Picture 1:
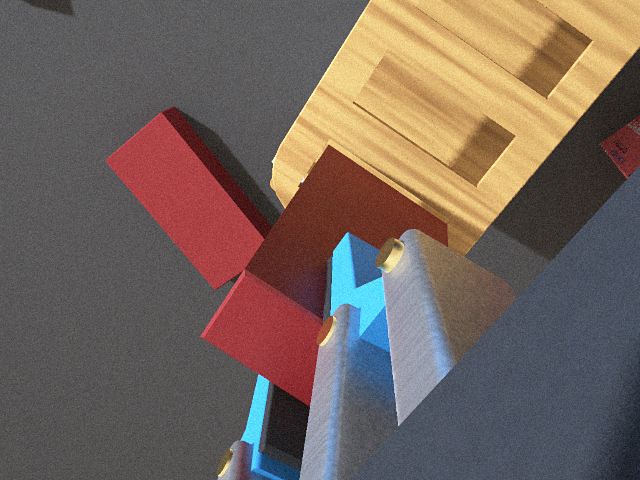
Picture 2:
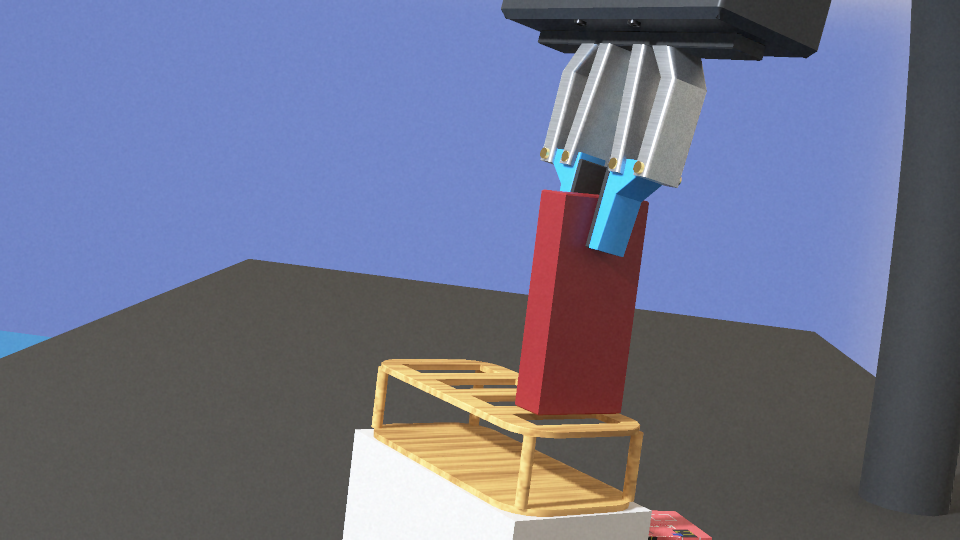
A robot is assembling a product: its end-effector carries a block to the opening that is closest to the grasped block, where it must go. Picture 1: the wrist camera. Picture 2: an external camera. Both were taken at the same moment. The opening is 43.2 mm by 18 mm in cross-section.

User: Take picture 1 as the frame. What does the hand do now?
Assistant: It's lined up and straight, so guide it straight in.
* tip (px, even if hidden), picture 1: (372, 205)
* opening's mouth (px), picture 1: (373, 203)
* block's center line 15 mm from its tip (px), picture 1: (367, 223)
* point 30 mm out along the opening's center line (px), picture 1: (361, 241)
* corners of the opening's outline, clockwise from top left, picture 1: (329, 138), (450, 220), (415, 264), (297, 186)
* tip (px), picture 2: (568, 409)
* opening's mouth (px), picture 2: (567, 418)
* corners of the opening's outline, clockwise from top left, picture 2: (511, 413), (596, 412), (623, 423), (537, 425)
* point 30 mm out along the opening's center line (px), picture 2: (577, 345)
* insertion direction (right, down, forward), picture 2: [-0.12, 0.99, 0.11]
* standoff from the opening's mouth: 3 mm
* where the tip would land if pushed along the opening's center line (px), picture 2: (566, 418)
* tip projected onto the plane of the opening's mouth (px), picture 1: (374, 201)
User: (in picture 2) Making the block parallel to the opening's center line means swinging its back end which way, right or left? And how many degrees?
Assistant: 0°
